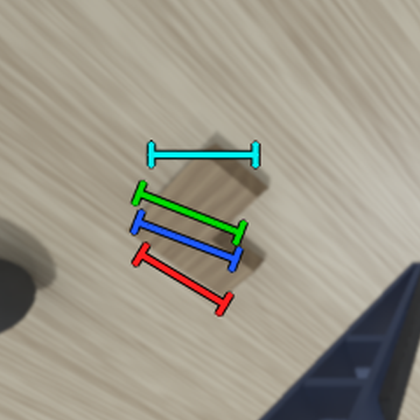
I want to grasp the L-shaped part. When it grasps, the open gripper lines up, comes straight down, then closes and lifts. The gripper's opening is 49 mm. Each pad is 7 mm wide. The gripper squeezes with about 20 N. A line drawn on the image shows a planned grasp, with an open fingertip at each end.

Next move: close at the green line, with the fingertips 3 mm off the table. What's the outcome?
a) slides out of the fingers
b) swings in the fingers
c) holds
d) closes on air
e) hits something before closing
c
